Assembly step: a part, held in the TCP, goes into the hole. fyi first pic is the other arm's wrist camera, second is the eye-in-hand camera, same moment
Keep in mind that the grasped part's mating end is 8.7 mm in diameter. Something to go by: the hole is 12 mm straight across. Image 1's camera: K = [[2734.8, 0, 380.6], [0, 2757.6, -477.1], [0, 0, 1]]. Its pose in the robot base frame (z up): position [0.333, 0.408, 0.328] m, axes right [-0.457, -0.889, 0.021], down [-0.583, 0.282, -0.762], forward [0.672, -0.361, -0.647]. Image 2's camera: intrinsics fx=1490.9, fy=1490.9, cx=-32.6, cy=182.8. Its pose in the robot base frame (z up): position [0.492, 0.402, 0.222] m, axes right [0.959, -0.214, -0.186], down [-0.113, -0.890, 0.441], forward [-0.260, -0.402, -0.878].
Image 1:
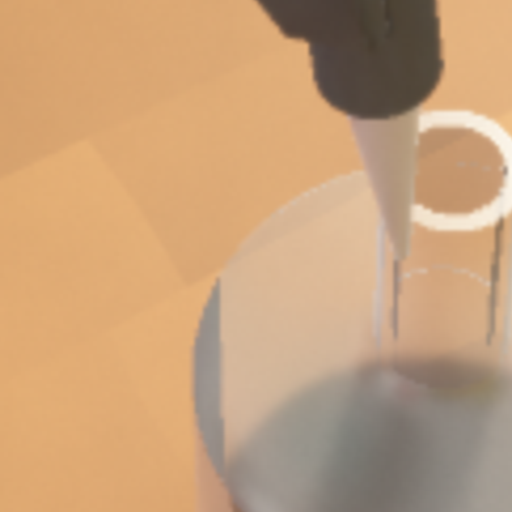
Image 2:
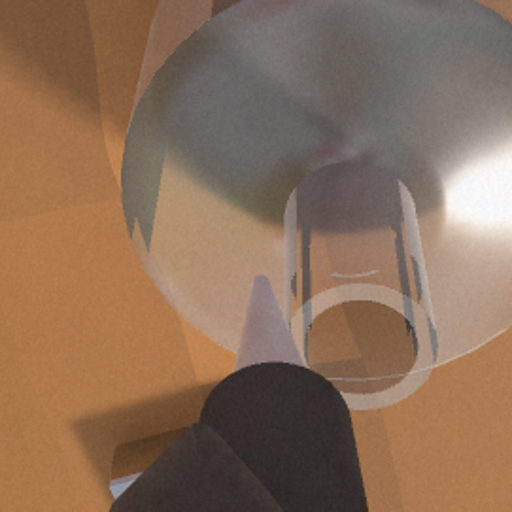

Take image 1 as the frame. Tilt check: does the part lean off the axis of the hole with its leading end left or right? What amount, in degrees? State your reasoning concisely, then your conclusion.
Leading end at (401, 253)
20 mm back along its center line: (386, 132)
If it were straight, that would be at (407, 134)
The difference has a component of 20.8 px left
At about 9.96 px/mm, that's 20.8 / 9.96 = 2.1 mm
Its back end leans asin(2.1 / 20) = 6° that way, so its leading end points right
Answer: Right, 6°
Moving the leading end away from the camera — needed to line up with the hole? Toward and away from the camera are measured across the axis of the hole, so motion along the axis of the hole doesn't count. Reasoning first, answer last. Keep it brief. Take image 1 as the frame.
Image 1: leading end at (401, 253), hole at (452, 169)
Image 2: leading end at (260, 282), hole at (360, 347)
Let g be the gap along the axis, d the offset away from image 1's camera, and s the offset to the right in image 1
s ≈ -5.0 mm
In image 1 it looks -8.9 mm out along the axis: 0.6 g + 0.8 d + 0.01 s = -8.9
In image 2 it looks -9.5 mm across the axis (right is positive): 0.88 d - 0.48 s = -9.5
Solving: g = 3.3 mm, d = -13.5 mm
Answer: Yes
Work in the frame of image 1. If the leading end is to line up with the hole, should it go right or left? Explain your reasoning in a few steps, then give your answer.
Leading end at (401, 253), hole at (452, 169)
Gap along the axis ≈ 3.3 mm
Pushed straight in, it lands at (401, 272)
Its miss has a component of 46.0 px left
Scale that way ≈ 9.29 px/mm
Offset = 46.0 / 9.29 = 5.0 mm
Answer: Right
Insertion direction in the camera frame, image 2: [0.19, -0.44, 0.88]
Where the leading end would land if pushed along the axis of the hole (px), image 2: (261, 266)
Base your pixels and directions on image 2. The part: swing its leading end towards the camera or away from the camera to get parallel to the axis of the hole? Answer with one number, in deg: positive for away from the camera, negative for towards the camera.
-5
